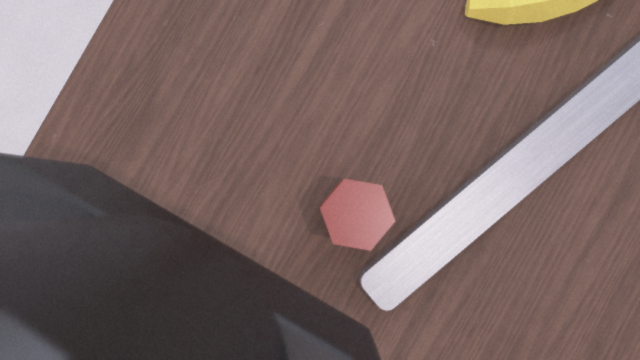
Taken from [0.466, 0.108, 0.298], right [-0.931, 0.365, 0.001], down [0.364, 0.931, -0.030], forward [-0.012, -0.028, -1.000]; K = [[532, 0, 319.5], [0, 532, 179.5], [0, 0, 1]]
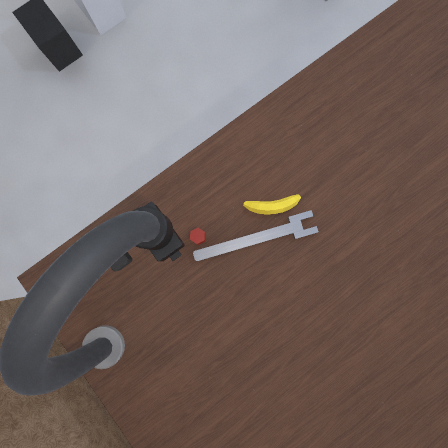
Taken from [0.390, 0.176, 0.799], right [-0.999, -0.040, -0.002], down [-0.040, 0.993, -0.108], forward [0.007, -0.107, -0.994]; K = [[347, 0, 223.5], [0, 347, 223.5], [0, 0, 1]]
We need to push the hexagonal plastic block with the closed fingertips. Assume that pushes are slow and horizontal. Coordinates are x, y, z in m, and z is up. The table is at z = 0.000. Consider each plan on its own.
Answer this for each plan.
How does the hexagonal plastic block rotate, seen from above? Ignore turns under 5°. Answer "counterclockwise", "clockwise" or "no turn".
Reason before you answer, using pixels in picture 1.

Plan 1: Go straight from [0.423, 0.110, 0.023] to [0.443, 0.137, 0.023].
Center of mass: [354, 213]
Path: [400, 169] to [382, 232]
Looking along the push, its line passes 0.017 m left of the center of mass.
Pushing on the left turns it clockwise.
Answer: clockwise

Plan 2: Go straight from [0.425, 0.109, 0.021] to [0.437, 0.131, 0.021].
Center of mass: [354, 213]
Path: [395, 170] to [387, 217]
Looking along the push, its line passes 0.018 m left of the center of mass.
Pushing on the left turns it clockwise.
Answer: clockwise
